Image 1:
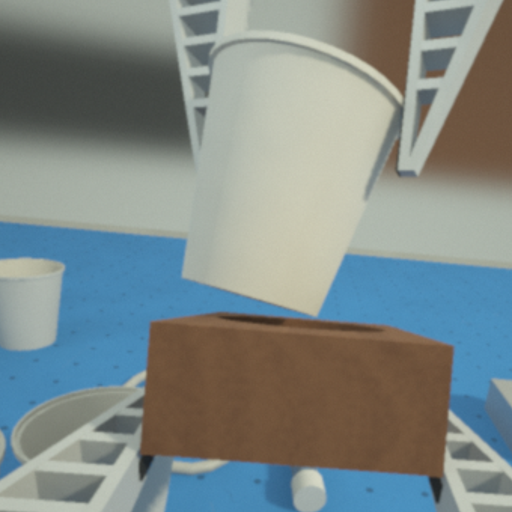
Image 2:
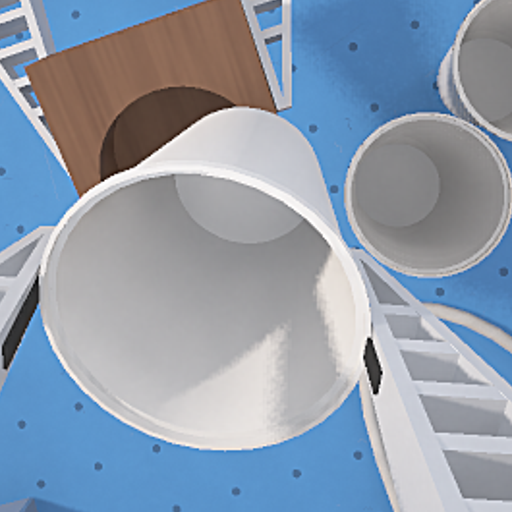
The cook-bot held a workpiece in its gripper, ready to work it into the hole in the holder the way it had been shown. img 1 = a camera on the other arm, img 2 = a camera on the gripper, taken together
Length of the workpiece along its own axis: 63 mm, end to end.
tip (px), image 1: [250, 297]
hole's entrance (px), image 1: [302, 323]
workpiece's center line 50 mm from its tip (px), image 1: [297, 137]
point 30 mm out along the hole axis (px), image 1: [310, 217]
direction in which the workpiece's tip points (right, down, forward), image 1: [-0.28, 0.96, -0.03]
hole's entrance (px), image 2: [183, 169]
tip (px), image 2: [245, 178]
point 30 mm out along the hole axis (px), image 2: [176, 207]
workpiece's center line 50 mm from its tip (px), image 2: [211, 280]
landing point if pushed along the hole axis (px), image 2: [244, 172]
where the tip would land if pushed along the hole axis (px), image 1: [248, 317]
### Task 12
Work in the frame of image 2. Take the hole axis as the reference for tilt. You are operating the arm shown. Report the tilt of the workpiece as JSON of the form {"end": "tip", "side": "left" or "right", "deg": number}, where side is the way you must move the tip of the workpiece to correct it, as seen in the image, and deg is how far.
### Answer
{"end": "tip", "side": "left", "deg": 10.1}
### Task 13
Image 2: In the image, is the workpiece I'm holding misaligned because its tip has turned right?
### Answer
Yes
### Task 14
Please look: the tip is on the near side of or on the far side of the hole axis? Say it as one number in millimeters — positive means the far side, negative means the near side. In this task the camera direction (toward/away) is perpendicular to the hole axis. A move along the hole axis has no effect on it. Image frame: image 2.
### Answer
+0.6
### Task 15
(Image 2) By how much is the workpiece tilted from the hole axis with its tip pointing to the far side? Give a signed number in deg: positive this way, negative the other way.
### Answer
-6.0
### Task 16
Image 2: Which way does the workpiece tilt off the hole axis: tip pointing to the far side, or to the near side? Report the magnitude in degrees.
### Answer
near side, 6.0°
